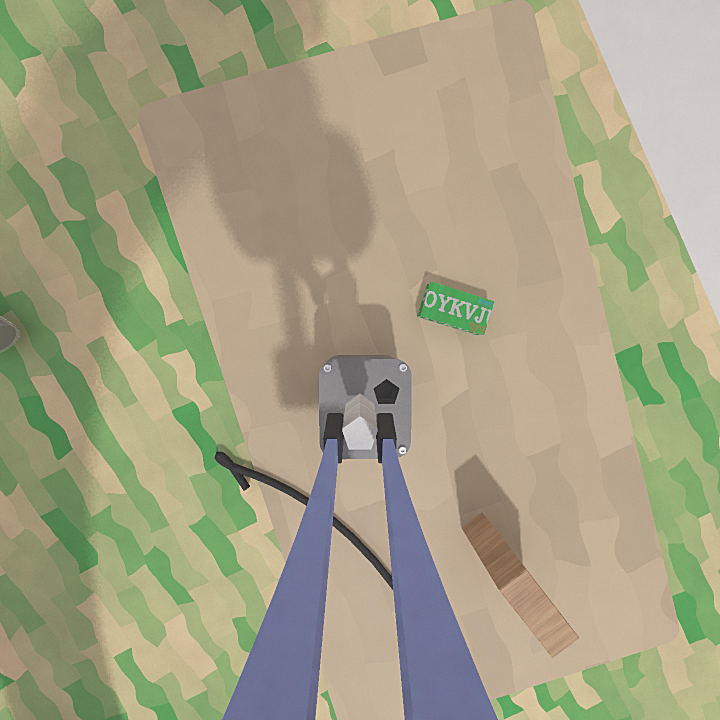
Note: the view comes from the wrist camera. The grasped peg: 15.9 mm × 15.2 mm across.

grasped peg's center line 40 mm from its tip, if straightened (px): (363,427)

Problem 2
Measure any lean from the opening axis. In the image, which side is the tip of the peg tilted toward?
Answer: Right

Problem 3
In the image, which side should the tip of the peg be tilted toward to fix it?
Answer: Left
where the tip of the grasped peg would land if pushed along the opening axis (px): (359,402)

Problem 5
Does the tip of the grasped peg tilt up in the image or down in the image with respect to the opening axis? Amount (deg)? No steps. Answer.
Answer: up, 3.9°

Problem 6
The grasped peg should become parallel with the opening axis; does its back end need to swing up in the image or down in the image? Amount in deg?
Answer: up, 3.9°
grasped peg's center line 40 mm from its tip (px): (359,433)

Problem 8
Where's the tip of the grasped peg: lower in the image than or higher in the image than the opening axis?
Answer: lower

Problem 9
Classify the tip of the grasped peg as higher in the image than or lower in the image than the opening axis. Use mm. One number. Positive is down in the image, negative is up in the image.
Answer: 6.1
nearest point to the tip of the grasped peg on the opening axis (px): (389,397)
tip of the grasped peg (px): (359,407)
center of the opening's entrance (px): (386,392)
